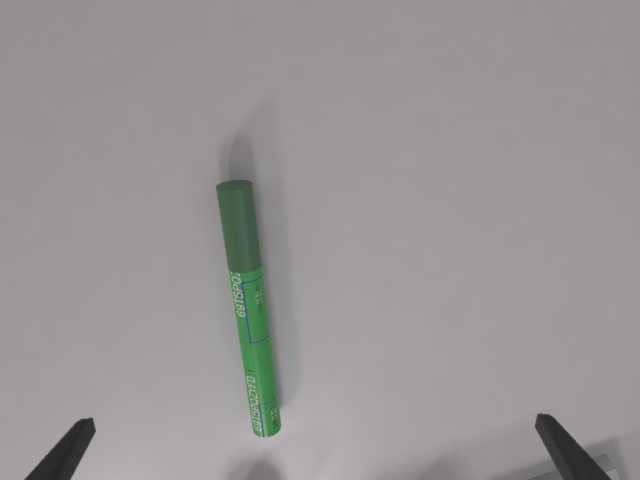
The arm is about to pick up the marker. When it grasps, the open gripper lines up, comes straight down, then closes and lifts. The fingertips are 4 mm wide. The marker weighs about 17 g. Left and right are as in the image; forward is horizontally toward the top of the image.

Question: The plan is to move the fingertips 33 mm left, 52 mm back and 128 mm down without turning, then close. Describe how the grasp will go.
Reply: It's held firmly, and lifts cleanly.

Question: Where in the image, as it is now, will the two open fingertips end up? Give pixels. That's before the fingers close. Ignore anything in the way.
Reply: [149, 317] and [351, 315]
